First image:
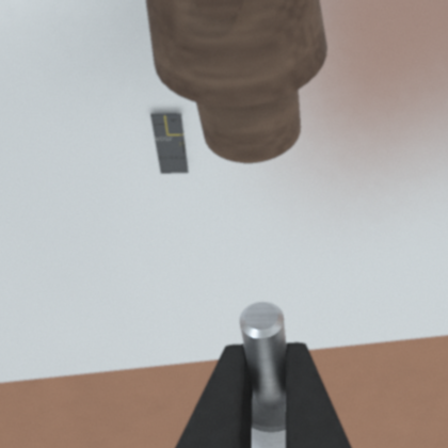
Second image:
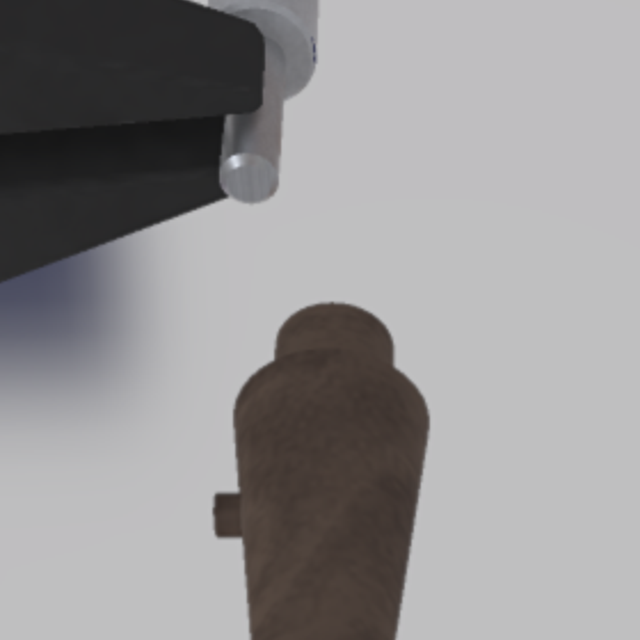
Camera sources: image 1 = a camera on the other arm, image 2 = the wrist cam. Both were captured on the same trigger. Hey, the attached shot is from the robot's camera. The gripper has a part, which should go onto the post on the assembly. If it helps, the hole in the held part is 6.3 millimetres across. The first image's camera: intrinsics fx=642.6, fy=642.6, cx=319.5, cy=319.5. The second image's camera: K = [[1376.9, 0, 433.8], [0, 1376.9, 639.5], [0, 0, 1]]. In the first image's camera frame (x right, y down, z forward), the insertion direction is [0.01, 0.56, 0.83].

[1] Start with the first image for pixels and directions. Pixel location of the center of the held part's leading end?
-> (252, 131)

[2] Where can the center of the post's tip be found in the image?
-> (261, 316)

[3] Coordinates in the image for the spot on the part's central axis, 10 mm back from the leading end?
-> (240, 48)

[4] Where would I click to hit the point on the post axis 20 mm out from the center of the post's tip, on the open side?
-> (245, 207)

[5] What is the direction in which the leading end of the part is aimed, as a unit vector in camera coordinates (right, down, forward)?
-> [0.03, 0.56, 0.83]

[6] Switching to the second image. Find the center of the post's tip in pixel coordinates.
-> (248, 184)

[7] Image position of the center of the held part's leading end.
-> (334, 347)

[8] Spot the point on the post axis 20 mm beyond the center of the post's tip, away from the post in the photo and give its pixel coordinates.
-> (236, 322)

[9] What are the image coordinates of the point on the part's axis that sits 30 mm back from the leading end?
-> (324, 610)

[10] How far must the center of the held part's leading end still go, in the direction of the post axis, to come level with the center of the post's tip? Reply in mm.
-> 22.6 mm

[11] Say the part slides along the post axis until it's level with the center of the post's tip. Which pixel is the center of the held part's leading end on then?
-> (338, 189)

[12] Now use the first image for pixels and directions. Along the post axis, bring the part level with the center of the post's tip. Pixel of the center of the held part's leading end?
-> (267, 263)

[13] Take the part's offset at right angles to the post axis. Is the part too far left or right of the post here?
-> right

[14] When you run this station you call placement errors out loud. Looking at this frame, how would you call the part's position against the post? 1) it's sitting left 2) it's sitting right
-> 2

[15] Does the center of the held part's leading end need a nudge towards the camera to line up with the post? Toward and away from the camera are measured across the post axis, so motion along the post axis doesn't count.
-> Yes

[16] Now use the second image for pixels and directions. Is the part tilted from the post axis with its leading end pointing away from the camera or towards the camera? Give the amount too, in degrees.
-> Away, 1.4 degrees
